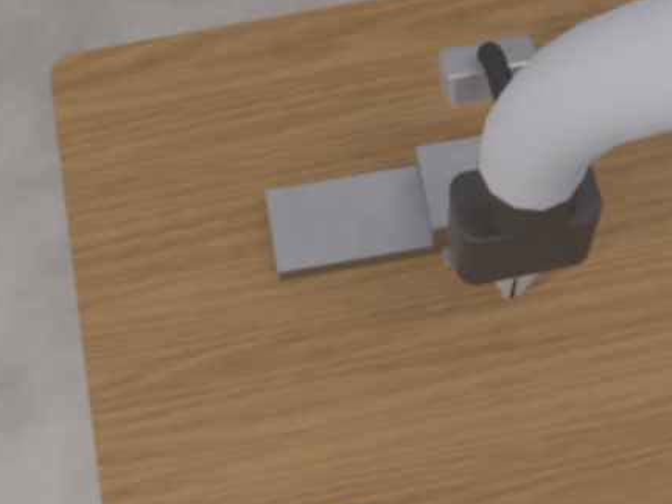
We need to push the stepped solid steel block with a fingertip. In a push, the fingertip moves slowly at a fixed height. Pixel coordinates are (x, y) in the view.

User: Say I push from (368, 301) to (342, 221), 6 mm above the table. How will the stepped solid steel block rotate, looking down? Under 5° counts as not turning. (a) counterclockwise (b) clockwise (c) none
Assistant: b
